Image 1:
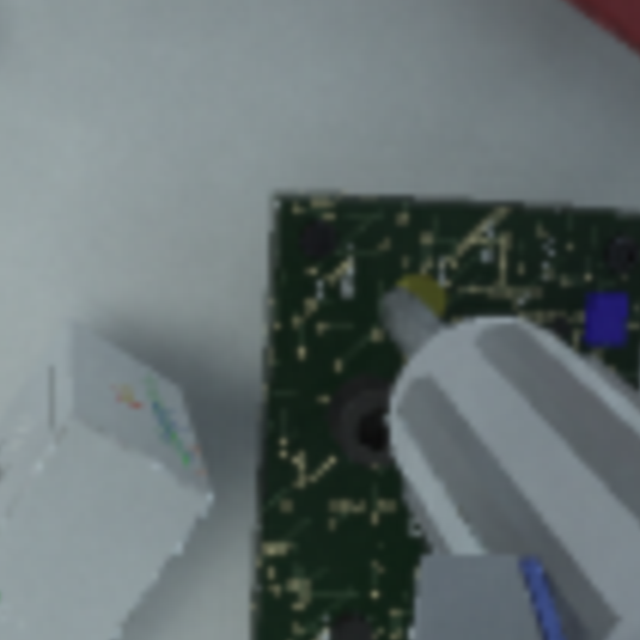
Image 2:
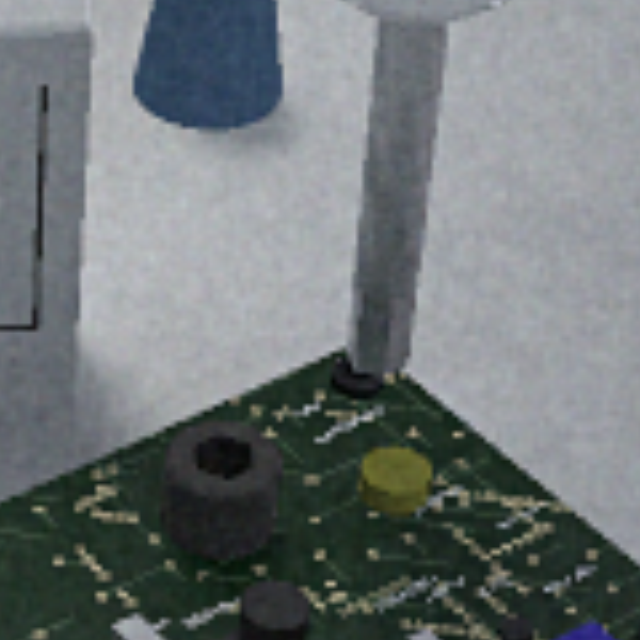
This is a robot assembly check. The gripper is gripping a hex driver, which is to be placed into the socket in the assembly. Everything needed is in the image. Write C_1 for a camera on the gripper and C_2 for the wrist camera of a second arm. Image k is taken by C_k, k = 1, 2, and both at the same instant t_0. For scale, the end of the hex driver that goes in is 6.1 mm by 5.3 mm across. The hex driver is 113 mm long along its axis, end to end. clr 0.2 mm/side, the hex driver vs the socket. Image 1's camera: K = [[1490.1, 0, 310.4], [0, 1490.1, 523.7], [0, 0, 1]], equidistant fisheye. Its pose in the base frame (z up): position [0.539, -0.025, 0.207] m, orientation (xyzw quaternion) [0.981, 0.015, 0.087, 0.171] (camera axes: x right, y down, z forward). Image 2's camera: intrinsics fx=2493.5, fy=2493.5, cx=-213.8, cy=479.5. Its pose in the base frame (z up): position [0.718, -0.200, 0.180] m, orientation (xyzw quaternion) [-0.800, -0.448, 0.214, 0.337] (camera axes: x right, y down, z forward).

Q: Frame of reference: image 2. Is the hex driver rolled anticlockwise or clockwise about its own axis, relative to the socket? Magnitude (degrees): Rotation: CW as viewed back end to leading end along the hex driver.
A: Can't tell exactly from this view: probably between 8 deg clockwise and 22 deg anticlockwise. I'd look again from closer, or from another side.
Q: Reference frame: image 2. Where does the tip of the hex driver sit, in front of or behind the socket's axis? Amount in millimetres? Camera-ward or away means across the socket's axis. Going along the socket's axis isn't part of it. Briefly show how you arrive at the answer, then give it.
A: Image 2: leading end at (377, 360), socket at (224, 456)
Image 1: leading end at (399, 309), socket at (378, 429)
Let g be the gap along the axis, d the offset away from image 2's camera, and s the offset to the right in image 2
s ≈ 13.2 mm
In image 2 it looks 10.8 mm out along the axis: 0.74 g + 0.67 d - 0.02 s = 10.8
In image 1 it looks -11.0 mm out along the axis: 0.35 g - 0.93 d - 0.12 s = -11.0
Solving: g = 4.3 mm, d = 11.7 mm
Final answer: behind, 11.7 mm
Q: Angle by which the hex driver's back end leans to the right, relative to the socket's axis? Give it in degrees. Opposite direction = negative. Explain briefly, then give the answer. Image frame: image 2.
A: Leading end at (377, 360)
30 mm back along its center line: (404, 104)
If it were straight, that would be at (417, 103)
The difference has a component of 13.1 px to the left
At about 11.51 px/mm, that's 13.1 / 11.51 = 1.1 mm
Its back end leans asin(1.1 / 30) = 2° that way, so its leading end points to the right
Final answer: -2
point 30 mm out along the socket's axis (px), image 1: (430, 501)
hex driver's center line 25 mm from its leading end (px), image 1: (442, 360)
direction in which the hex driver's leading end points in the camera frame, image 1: [-0.14, -0.37, 0.92]
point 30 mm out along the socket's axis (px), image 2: (251, 205)
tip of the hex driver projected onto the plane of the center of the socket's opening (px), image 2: (371, 393)
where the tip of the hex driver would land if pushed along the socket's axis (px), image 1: (392, 302)
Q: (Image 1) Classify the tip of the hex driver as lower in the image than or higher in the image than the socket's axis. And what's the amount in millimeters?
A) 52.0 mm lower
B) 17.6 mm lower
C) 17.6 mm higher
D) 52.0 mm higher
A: C
